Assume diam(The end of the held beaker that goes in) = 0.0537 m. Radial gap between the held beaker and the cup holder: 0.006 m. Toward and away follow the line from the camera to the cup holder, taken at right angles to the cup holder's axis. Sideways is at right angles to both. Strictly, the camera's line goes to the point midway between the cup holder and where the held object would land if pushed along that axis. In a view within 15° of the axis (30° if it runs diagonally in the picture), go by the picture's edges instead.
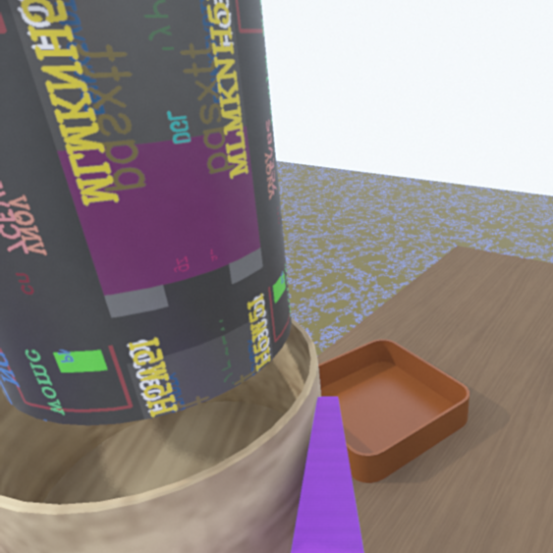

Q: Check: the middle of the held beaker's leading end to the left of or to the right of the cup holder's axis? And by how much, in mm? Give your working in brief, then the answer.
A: Tip at [159, 334], cup holder at [153, 373]
Gap along the axis ≈ 8.5 mm
Pushed straight in, it lands at [168, 368]
Its miss has a component of 15.9 px right
Scale that way ≈ 5.25 px/mm
Offset = 15.9 / 5.25 = 3.0 mm
Answer: Right, 3.0 mm

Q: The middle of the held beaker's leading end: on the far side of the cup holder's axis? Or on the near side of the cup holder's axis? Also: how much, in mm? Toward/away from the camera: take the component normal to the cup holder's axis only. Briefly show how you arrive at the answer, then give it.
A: Tip at [159, 334], cup holder at [153, 373]
Gap along the axis ≈ 8.5 mm
Pushed straight in, it lands at [168, 368]
Its miss has a component of 1.3 px to the far side
Scale that way ≈ 2.53 px/mm
Offset = 1.3 / 2.53 = 0.5 mm
Answer: Far side, 0.5 mm
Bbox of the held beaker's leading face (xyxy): [1, 278, 291, 424]
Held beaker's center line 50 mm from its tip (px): [89, 70]
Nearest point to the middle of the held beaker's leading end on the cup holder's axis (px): [143, 339]
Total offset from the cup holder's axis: 3.1 mm
